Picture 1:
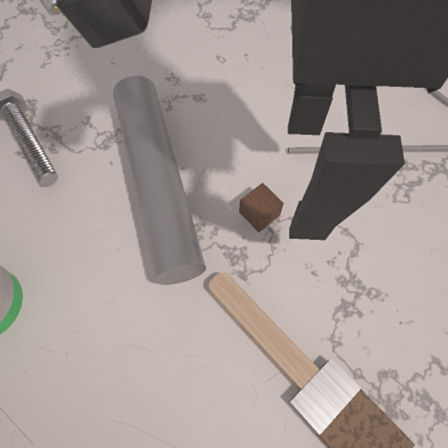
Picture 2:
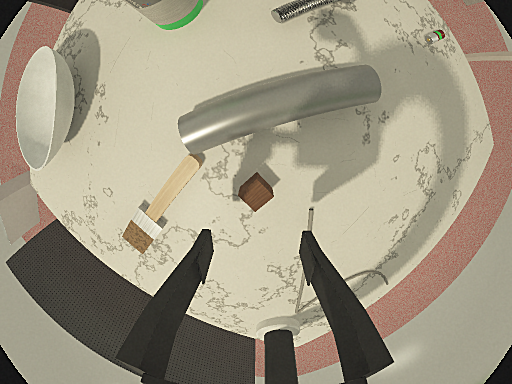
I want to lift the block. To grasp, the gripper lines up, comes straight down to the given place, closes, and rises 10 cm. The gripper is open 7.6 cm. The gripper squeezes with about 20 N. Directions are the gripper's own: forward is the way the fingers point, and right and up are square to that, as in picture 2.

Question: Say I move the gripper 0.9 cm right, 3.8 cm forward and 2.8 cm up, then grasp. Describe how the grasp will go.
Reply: It's held firmly, and lifts cleanly.

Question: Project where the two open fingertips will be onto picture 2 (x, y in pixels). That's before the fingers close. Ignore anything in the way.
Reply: (227, 194) and (305, 195)

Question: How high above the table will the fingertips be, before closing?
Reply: 1.9 cm

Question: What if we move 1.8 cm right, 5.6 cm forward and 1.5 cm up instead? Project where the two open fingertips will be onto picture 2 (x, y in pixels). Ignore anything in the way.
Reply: (238, 198) and (308, 198)

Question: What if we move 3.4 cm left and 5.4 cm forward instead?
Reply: (193, 210) and (260, 212)

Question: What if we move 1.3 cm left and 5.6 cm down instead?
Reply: (207, 281) and (280, 283)

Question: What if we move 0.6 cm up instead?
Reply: (211, 235) and (301, 236)

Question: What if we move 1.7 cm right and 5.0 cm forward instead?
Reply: (237, 213) and (306, 213)

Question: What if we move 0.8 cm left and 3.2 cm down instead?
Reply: (208, 265) and (287, 267)

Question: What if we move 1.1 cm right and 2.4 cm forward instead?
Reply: (228, 226) and (306, 226)
